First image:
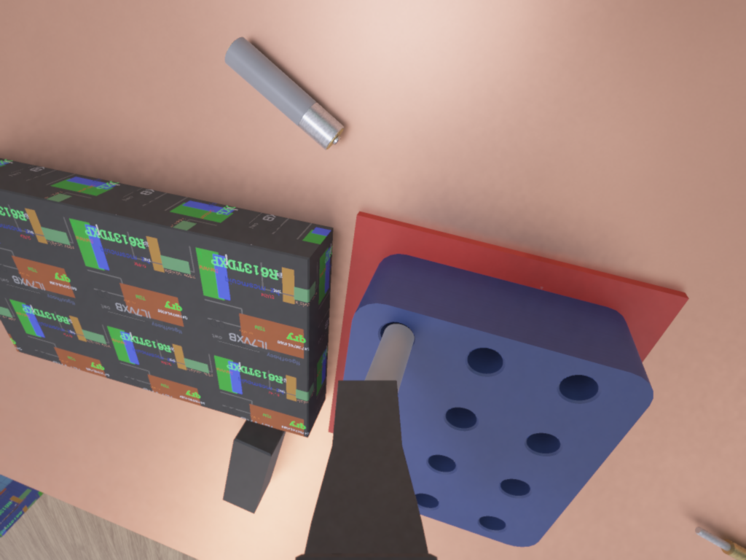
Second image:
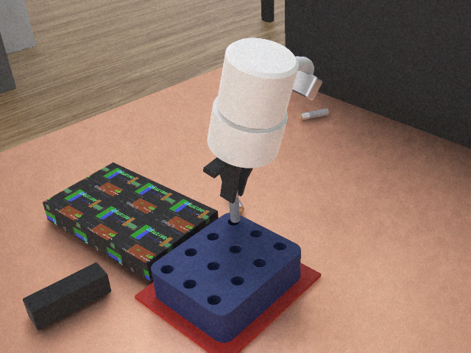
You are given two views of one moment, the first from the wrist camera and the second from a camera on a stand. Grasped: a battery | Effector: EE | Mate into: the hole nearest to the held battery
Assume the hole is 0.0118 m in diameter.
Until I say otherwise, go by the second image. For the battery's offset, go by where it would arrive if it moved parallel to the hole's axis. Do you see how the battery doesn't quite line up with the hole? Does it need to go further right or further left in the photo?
It needs to go further left.
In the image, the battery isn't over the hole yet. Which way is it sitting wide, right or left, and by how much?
Right, 2 mm
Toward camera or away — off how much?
1 mm away from the camera.
